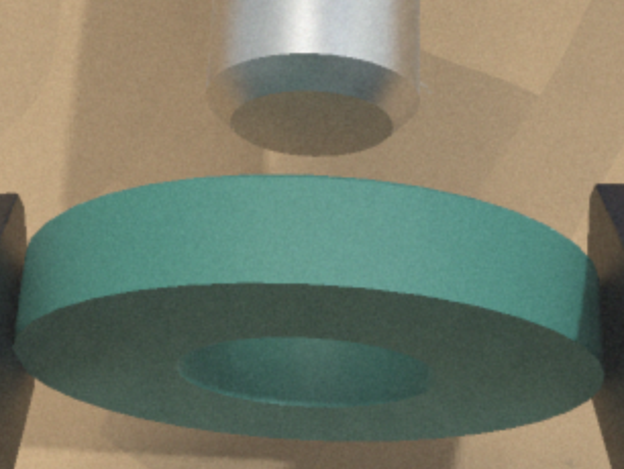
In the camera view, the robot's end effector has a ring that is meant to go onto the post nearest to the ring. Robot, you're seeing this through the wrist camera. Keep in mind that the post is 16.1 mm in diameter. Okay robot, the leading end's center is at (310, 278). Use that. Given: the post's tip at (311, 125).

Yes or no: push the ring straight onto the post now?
Yes. It's lined up and straight, so guide it straight on.
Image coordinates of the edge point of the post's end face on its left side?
(230, 122)
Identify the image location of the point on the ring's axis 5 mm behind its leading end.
(307, 348)
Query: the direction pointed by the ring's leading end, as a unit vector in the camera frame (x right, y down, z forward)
[0.05, -0.86, 0.50]
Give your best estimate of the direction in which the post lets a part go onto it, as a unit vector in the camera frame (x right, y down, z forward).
[0.04, -0.86, 0.51]
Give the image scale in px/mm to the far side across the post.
5.4
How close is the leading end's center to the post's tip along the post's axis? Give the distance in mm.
12 mm
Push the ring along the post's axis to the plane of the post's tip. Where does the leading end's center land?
(315, 125)
